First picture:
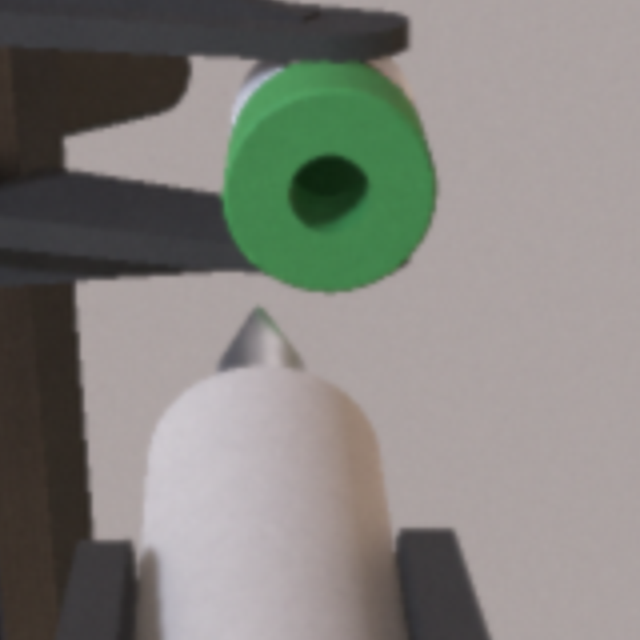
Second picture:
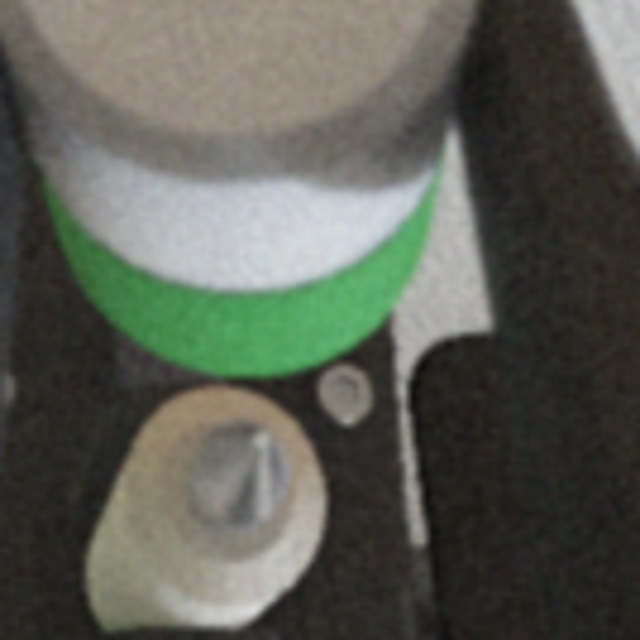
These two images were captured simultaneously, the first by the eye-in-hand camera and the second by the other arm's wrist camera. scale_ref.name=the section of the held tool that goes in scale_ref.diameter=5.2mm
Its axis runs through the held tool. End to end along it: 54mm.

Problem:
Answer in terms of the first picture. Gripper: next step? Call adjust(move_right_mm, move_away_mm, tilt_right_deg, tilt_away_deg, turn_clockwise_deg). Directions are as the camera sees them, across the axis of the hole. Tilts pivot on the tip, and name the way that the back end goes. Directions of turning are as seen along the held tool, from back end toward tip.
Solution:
adjust(4.7, 0.3, -2, -8, 0)
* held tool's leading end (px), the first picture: (258, 312)
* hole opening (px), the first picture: (329, 194)
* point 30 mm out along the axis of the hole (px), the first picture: (340, 339)
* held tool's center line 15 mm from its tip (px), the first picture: (263, 450)
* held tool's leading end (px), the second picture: (262, 440)
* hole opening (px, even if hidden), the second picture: (241, 178)
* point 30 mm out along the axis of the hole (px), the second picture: (251, 363)
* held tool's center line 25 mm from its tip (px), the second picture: (207, 517)
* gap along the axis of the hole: 0.0262 m
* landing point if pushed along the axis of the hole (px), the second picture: (256, 293)
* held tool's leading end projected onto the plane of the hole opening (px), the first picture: (265, 191)

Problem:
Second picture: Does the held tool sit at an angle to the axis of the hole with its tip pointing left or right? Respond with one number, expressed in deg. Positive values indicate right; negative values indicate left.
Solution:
8

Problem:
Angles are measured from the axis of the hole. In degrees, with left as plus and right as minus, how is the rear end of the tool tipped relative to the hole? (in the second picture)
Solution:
+8°
